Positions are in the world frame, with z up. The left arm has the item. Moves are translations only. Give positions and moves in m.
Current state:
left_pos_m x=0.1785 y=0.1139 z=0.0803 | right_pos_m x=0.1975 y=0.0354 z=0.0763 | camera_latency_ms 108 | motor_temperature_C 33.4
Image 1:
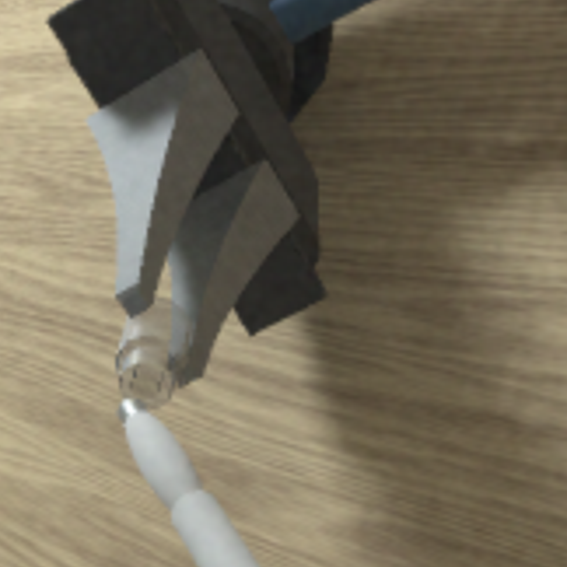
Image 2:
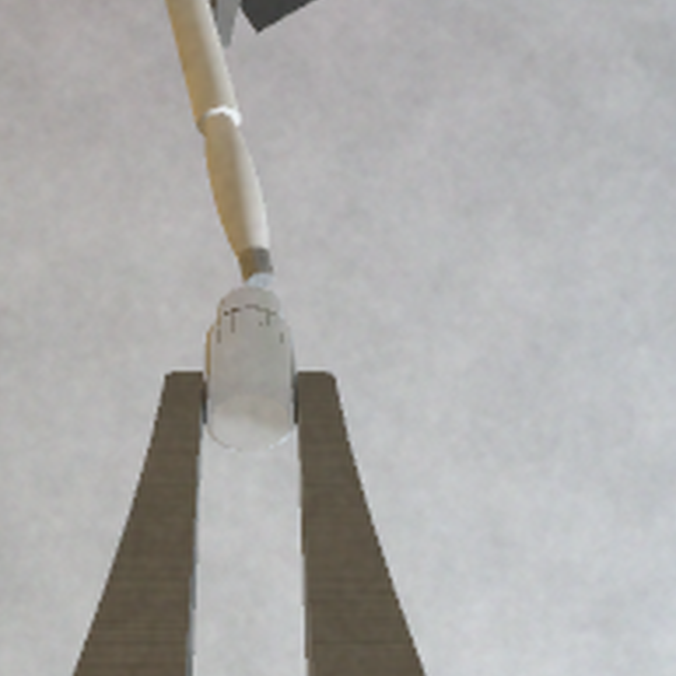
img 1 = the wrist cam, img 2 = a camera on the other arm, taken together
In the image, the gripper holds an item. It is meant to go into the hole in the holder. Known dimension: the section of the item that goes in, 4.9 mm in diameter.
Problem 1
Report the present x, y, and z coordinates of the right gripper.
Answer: x=0.1975 y=0.0354 z=0.0763
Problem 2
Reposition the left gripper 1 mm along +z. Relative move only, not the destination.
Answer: x=0.0000 y=0.0000 z=0.0010
